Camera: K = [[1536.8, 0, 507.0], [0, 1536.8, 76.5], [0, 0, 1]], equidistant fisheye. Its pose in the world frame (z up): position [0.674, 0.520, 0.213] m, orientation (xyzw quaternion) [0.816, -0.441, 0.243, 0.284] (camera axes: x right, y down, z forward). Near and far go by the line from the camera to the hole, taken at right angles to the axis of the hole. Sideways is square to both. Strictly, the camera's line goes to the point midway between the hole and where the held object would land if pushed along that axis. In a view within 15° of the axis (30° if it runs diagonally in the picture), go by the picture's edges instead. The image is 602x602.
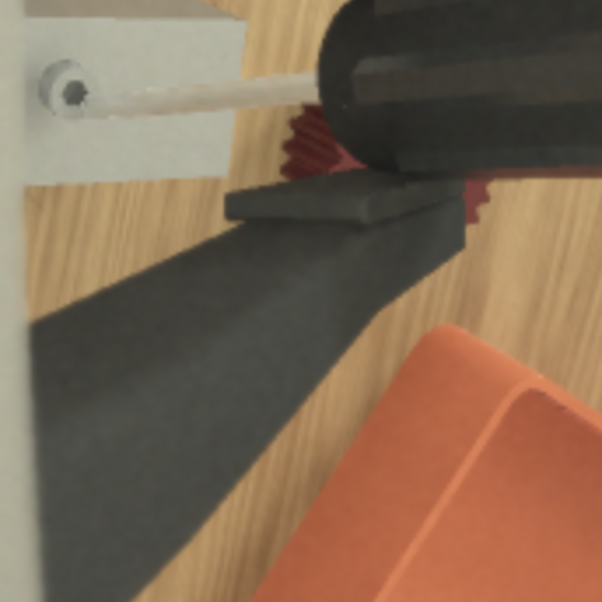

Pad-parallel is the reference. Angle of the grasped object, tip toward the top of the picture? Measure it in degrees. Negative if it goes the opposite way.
-4
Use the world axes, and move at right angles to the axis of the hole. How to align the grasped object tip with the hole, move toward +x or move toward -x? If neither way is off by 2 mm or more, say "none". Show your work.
Move toward the bottom of the picture ≈ -0.4 mm, along [-1.00, 0.02, 0.00]
Move further from the camera ≈ -2.7 mm, along [-0.02, -1.00, 0.00]
x: -0.4 × -1.0 + -2.7 × -0.02 = 0.5 mm
Final answer: none
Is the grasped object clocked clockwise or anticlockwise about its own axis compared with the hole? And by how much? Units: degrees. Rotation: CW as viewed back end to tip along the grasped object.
Hard to tell from this view: somewhere between 22 degrees clockwise and 16 degrees anticlockwise. A closer look or another angle would help.
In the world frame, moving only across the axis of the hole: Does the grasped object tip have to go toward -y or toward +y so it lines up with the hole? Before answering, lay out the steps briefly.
Move toward the bottom of the picture ≈ -0.4 mm, along [-1.00, 0.02, 0.00]
Move further from the camera ≈ -2.7 mm, along [-0.02, -1.00, 0.00]
y: -0.4 × 0.02 + -2.7 × -1.0 = 2.7 mm
Final answer: +y
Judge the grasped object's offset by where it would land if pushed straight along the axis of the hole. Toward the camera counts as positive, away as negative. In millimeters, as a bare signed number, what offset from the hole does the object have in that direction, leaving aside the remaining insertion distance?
-2.7
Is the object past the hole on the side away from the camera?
Yes
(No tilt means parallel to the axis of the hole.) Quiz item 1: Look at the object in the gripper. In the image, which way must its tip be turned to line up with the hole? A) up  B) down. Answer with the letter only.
A
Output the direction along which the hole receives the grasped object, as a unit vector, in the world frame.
[0.00, 0.00, -1.00]
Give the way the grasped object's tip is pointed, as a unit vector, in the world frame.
[-0.28, -0.14, -0.95]
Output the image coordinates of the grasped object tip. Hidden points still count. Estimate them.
[92, 108]
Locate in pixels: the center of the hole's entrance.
[75, 94]
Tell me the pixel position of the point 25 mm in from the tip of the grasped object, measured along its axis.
[186, 99]
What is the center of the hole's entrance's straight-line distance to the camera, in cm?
20.7 cm
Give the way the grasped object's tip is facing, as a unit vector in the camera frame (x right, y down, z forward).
[-0.67, 0.06, 0.74]
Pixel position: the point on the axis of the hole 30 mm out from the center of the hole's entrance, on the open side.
[182, 160]
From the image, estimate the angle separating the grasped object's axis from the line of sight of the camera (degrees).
27
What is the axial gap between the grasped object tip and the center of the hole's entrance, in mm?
1.4
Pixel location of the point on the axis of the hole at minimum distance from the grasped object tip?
[79, 97]
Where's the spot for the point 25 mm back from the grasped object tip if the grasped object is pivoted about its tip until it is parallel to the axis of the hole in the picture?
[182, 164]
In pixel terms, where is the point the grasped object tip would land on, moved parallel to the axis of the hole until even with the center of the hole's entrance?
[88, 106]
